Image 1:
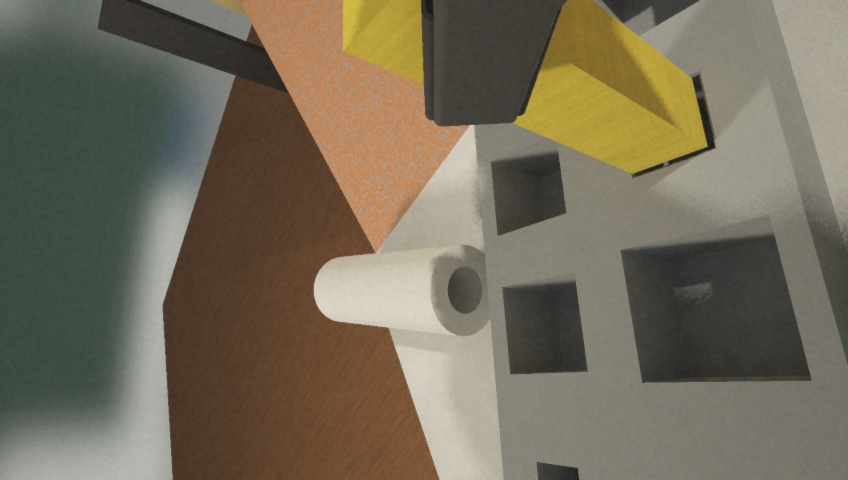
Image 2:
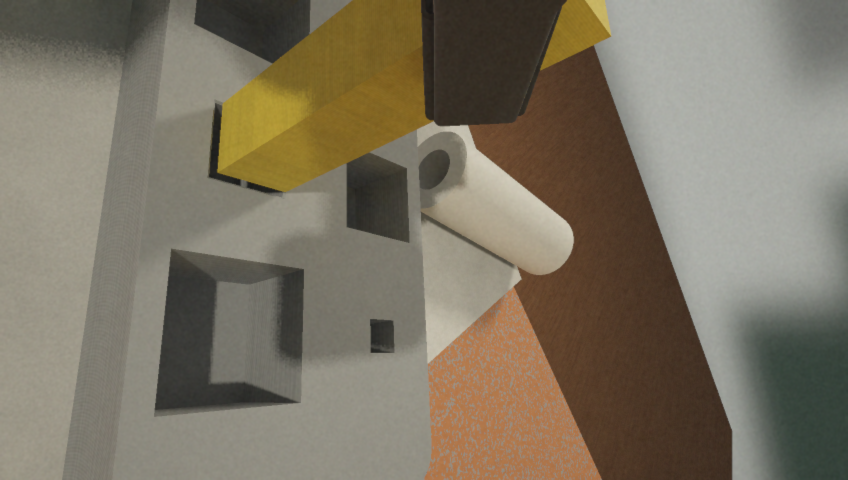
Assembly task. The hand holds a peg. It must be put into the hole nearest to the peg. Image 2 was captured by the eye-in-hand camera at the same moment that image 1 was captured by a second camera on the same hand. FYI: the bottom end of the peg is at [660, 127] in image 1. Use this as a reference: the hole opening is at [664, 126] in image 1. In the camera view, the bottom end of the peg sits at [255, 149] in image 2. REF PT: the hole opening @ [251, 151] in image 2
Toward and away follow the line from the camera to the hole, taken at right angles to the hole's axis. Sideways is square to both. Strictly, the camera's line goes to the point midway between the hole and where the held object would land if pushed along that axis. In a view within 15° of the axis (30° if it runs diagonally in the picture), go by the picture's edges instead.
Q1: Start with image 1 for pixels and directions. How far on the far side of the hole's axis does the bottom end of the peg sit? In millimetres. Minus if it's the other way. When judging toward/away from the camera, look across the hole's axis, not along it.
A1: 0.0
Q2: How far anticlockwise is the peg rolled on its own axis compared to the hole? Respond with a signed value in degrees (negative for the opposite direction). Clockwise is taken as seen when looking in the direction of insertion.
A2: 0
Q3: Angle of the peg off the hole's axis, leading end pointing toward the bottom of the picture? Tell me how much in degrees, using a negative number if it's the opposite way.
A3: 0
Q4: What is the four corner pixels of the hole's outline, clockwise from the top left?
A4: [621, 109], [697, 73], [715, 147], [633, 176]
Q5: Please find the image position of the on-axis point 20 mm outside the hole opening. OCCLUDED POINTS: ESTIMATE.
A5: [627, 104]
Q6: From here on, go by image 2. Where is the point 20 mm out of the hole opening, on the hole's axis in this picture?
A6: [293, 125]
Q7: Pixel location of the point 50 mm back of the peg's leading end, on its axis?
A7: [381, 71]
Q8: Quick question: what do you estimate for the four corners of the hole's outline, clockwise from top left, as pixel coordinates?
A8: [216, 101], [286, 129], [283, 197], [210, 176]
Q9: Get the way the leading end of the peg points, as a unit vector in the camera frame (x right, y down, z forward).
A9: [-0.76, 0.21, 0.62]
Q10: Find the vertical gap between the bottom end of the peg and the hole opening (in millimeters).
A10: 1.2 mm
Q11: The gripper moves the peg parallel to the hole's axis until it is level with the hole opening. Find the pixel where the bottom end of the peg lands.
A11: [253, 150]
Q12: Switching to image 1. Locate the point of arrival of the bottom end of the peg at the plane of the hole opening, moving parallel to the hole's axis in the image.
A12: [662, 128]
